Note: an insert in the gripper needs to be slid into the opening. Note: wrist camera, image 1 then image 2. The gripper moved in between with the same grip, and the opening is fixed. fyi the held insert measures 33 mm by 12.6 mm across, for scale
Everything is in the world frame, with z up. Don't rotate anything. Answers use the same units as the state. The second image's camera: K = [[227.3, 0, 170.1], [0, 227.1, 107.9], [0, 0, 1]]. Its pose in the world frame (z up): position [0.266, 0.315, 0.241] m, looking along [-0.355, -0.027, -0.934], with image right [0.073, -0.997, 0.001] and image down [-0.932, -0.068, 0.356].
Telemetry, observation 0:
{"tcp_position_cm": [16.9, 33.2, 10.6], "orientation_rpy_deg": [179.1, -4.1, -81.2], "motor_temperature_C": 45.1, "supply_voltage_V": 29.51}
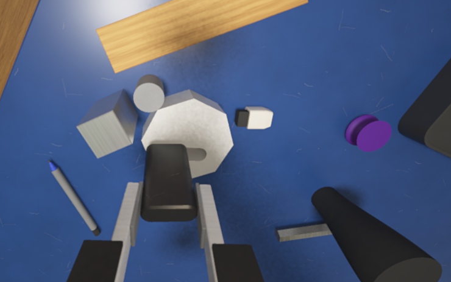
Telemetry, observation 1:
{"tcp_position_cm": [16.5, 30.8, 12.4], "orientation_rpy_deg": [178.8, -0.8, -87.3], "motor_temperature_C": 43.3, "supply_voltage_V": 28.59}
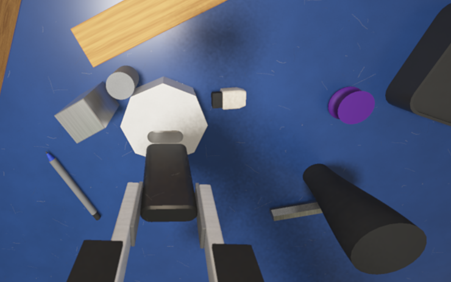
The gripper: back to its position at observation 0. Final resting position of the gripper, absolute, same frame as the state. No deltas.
[16.9, 33.2, 10.6]
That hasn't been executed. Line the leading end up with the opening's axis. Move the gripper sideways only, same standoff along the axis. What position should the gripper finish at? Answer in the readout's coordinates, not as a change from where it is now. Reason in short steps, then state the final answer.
Now at [16.5, 30.8, 12.4]
Move by [-0.2, 0.1, 0.0]
x: 16.5 - 0.2 = 16.3
y: 30.8 + 0.1 = 30.9
z: 12.4 + 0.0 = 12.4
Answer: [16.3, 30.9, 12.4]
